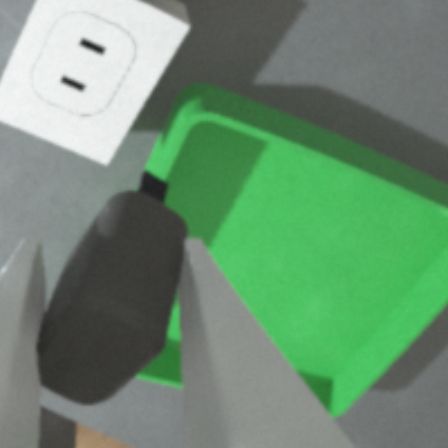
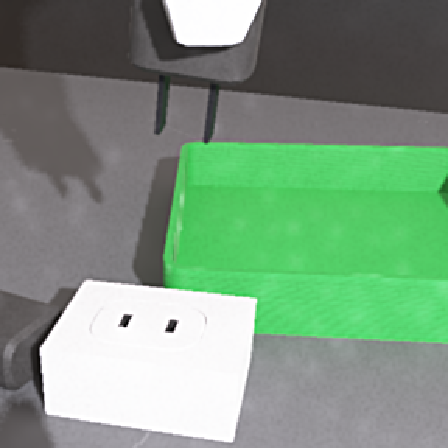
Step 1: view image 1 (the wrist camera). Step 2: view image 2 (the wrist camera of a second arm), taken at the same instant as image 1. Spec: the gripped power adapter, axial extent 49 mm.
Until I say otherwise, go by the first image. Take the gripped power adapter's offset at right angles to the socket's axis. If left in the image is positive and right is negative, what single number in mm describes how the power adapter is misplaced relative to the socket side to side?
-17.3 mm
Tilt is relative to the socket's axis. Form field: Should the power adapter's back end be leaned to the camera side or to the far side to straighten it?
The back end should be leaned 2.0° to the camera side.
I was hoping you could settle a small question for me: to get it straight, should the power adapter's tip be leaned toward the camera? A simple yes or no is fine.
No
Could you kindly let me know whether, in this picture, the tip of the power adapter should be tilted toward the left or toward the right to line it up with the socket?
The tip should be tilted toward the left.
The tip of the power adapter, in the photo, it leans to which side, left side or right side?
right
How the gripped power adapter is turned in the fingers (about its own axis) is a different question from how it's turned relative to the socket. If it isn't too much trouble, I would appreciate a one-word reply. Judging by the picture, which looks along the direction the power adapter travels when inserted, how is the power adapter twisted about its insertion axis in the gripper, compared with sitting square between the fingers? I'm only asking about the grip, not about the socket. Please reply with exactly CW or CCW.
CW
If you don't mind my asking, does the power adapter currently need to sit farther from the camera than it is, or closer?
closer
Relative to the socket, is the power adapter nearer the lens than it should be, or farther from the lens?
Farther
